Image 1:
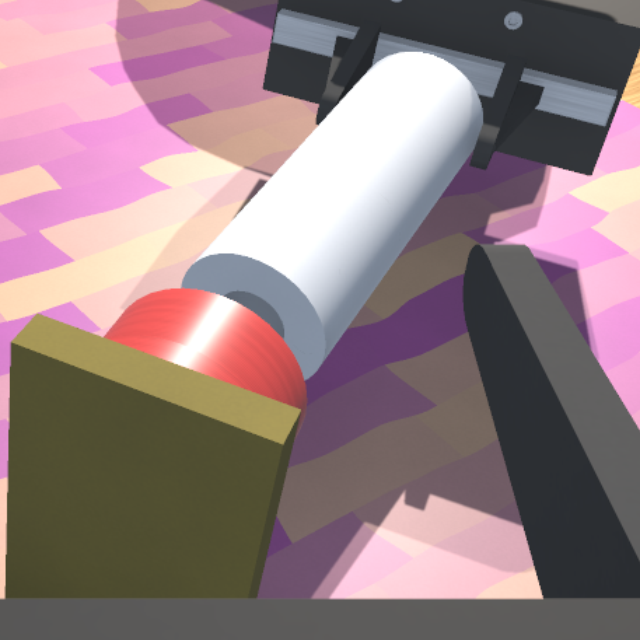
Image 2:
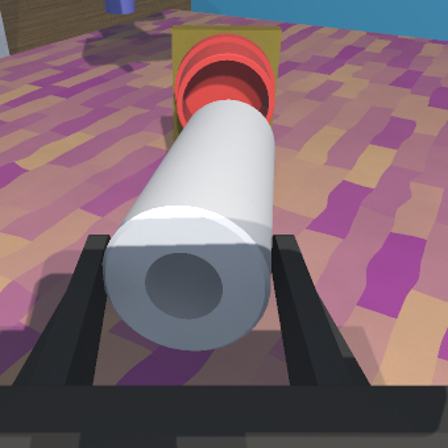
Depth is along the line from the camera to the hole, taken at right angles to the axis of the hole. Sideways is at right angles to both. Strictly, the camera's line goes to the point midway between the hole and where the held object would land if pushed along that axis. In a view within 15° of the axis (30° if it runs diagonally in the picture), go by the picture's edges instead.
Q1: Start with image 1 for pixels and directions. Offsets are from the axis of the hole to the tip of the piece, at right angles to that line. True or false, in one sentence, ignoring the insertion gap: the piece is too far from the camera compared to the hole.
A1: True, it is too far from the camera.
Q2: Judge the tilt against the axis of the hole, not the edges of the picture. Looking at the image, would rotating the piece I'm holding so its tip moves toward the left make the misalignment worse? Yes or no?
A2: Yes
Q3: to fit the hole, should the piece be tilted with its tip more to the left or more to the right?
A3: right
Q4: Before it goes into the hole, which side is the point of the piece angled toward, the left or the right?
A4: It's angled toward the left.
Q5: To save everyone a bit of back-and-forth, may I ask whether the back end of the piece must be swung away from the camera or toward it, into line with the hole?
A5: Away
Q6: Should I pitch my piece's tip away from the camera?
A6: No.
